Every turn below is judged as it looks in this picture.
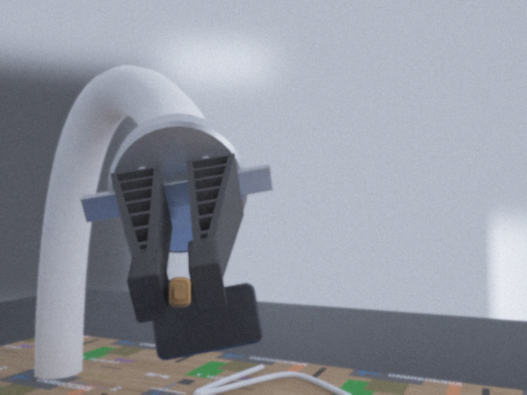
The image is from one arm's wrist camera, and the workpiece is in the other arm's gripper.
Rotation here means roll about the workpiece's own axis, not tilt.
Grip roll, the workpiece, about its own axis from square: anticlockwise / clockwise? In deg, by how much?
9 degrees clockwise
